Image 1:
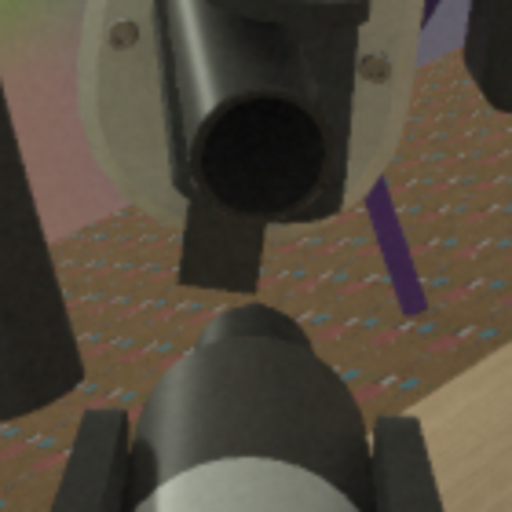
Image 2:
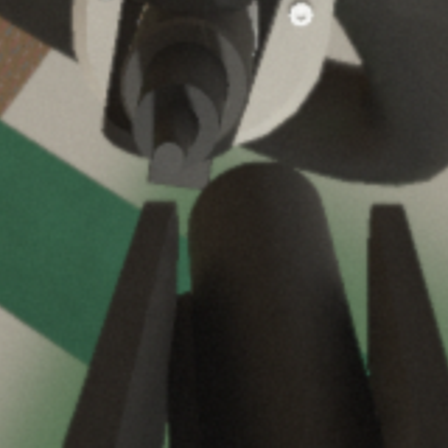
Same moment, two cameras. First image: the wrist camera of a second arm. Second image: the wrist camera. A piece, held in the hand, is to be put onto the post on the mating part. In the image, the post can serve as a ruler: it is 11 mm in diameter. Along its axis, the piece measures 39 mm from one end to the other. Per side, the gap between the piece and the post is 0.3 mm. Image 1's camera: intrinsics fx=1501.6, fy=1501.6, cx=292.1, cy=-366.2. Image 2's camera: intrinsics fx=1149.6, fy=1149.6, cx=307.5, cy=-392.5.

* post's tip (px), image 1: (254, 321)
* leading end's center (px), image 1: (263, 156)
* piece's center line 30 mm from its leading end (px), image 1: (230, 28)
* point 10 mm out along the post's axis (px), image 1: (256, 273)
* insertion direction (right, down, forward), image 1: [0.01, -0.02, -1.00]
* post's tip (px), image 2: (168, 158)
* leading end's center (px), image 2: (256, 223)
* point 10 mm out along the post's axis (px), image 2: (158, 203)
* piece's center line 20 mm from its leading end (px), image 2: (282, 384)
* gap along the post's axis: 12.2 mm
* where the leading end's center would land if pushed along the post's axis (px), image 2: (259, 167)
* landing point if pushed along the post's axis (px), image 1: (262, 203)

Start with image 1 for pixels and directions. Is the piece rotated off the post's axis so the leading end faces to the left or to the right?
right

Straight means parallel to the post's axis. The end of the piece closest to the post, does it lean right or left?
It leans right.

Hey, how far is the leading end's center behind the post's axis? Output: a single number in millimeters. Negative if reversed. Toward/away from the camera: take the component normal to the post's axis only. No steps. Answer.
-9.8

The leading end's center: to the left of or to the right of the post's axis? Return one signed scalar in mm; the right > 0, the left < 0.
0.4

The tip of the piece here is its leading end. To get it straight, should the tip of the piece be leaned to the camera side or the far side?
Lean it 9° to the camera side.

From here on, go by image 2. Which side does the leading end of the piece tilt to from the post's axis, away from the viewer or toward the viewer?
toward

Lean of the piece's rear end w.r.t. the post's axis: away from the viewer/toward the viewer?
away
